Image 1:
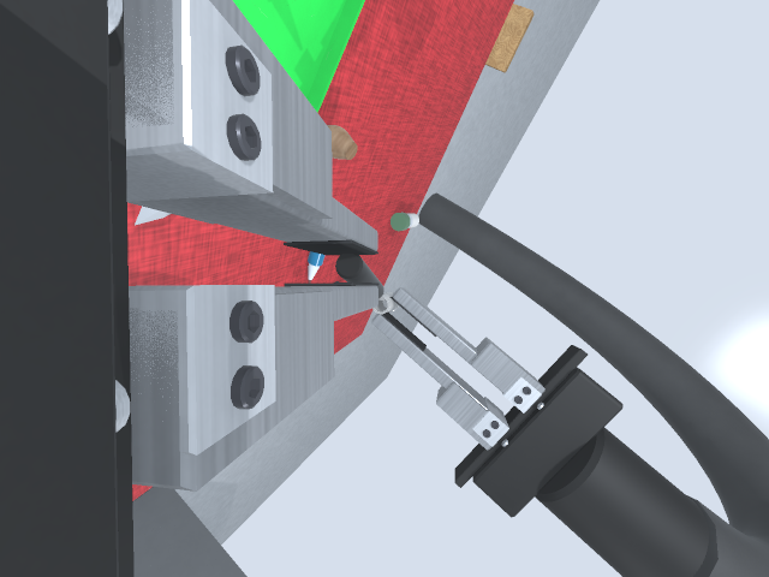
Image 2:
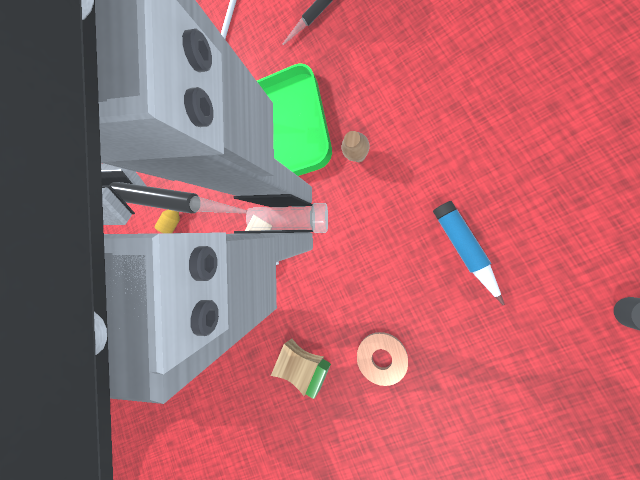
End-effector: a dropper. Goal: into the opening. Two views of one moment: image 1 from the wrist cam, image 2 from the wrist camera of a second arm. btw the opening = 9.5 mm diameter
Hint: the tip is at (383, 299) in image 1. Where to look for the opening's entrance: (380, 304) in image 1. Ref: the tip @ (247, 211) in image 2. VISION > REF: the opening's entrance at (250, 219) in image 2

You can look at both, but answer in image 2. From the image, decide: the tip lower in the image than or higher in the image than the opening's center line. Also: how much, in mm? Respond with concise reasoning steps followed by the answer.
Tip at (247, 211), opening at (250, 219)
Gap along the axis ≈ 2.3 mm
Pushed straight in, it lands at (251, 211)
Its miss has a component of 7.6 px toward the top of the picture
Scale that way ≈ 1.85 px/mm
Offset = 7.6 / 1.85 = 4.1 mm
=> higher, 4.1 mm

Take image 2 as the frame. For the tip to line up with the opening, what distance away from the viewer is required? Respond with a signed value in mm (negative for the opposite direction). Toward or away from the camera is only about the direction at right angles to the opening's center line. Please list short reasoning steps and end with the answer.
Tip at (247, 211), opening at (250, 219)
Gap along the axis ≈ 2.3 mm
Pushed straight in, it lands at (251, 211)
Its miss has a component of 0.7 px away from the viewer
Scale that way ≈ 0.69 px/mm
Offset = 0.7 / 0.69 = 1.0 mm
=> -1.0

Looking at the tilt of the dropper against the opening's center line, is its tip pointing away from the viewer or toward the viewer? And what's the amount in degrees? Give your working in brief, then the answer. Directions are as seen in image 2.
Tip at (247, 211)
50 mm back along its center line: (170, 199)
If it were straight, that would be at (163, 214)
The difference has a component of 7.0 px away from the viewer
At about 1.15 px/mm, that's 7.0 / 1.15 = 6.1 mm
Its back end leans asin(6.1 / 50) = 7° that way, so its tip points toward the viewer
=> toward, 7 degrees

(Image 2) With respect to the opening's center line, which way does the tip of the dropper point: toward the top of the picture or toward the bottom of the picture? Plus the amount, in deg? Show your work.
Tip at (247, 211)
50 mm back along its center line: (170, 199)
If it were straight, that would be at (163, 214)
The difference has a component of 14.3 px toward the top of the picture
At about 1.74 px/mm, that's 14.3 / 1.74 = 8.2 mm
Its back end leans asin(8.2 / 50) = 9° that way, so its tip points toward the bottom of the picture
=> down, 9 degrees
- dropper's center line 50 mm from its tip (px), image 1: (368, 284)
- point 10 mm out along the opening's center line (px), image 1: (377, 305)
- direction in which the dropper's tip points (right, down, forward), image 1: [0.15, 0.19, 0.97]
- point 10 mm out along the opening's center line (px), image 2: (233, 219)
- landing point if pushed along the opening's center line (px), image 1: (383, 299)
